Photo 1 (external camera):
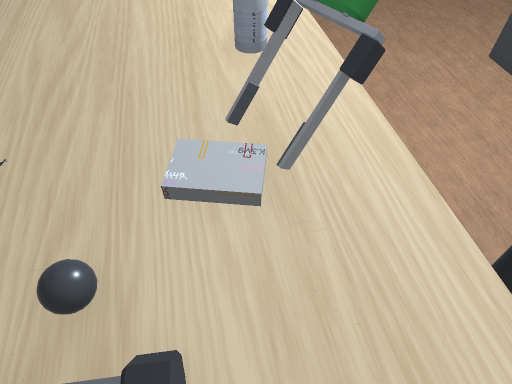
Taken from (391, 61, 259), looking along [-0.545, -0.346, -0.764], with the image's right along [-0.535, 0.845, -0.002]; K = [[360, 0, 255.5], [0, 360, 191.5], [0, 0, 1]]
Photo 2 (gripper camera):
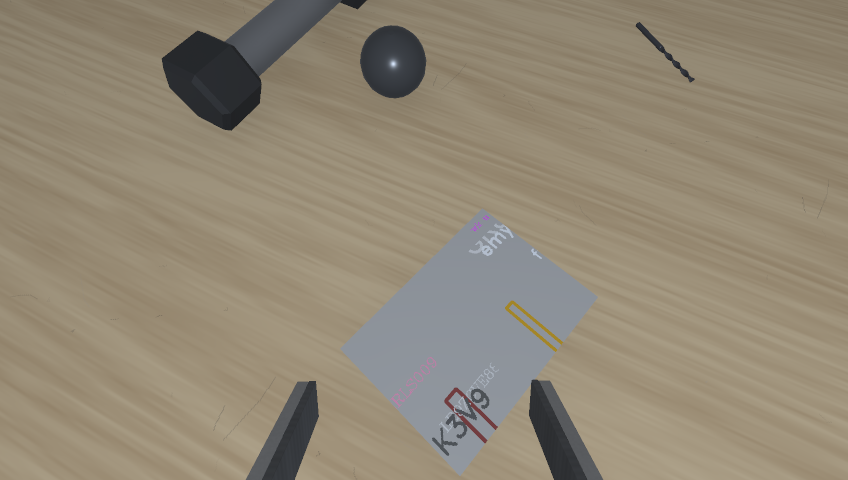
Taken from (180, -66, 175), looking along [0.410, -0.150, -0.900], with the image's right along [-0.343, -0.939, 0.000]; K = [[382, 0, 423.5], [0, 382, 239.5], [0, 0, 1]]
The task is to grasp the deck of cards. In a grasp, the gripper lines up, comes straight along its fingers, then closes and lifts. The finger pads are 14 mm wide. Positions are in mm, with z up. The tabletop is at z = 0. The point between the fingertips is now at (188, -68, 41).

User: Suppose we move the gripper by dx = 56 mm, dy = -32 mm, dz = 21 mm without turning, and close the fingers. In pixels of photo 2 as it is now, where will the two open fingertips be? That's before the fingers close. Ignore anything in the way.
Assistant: (357, 197) and (554, 196)

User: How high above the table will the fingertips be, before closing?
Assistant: 62 mm

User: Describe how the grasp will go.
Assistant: The fingers miss it, and close on air.

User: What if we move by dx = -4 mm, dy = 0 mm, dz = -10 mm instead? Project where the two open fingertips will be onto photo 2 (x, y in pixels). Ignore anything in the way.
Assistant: (327, 412) and (528, 411)

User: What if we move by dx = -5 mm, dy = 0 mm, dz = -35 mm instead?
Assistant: (342, 417) and (513, 416)

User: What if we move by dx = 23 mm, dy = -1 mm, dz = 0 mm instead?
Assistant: (304, 330) and (501, 329)

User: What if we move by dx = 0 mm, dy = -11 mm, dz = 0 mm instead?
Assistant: (349, 386) and (558, 385)
